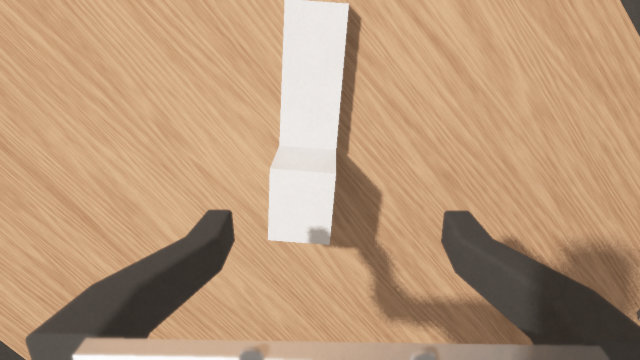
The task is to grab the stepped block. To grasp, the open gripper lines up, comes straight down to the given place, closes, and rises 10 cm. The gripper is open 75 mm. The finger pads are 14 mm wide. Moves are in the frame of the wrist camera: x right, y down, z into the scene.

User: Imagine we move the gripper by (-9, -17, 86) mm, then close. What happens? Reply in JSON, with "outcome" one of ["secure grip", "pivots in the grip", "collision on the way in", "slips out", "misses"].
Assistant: {"outcome": "secure grip"}

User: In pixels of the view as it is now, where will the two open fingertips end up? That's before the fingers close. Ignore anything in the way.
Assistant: (248, 180) and (382, 180)

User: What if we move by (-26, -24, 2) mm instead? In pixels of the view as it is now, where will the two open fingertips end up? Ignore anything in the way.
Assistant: (163, 161) and (368, 161)

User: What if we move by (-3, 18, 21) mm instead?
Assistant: (235, 265) and (420, 266)

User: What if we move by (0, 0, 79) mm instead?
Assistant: (262, 211) and (401, 211)

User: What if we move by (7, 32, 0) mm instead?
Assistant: (252, 313) and (461, 316)

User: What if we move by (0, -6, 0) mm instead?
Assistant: (233, 211) and (442, 212)

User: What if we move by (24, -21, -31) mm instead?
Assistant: (294, 167) and (555, 167)

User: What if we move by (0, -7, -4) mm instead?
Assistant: (231, 208) and (445, 208)
